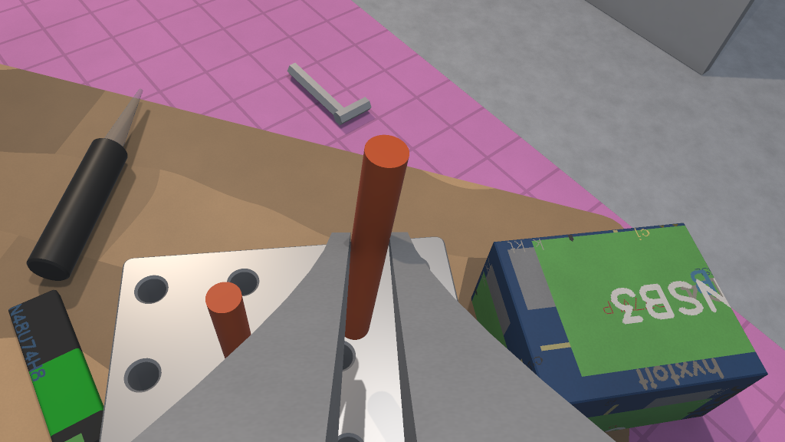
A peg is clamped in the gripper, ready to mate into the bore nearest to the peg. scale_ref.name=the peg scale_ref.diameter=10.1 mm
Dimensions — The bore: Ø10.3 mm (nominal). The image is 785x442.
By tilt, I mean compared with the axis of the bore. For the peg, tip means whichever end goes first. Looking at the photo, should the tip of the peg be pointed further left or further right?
It should be pointed further right.
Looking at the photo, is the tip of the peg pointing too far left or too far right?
It's pointing too far left.
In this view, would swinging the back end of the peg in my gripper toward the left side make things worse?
No
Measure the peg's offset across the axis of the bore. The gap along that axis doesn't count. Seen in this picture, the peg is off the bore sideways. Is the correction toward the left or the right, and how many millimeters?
Toward the left, 5 mm
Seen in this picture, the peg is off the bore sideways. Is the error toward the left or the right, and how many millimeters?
Toward the right, 5 mm
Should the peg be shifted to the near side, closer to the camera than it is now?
Yes
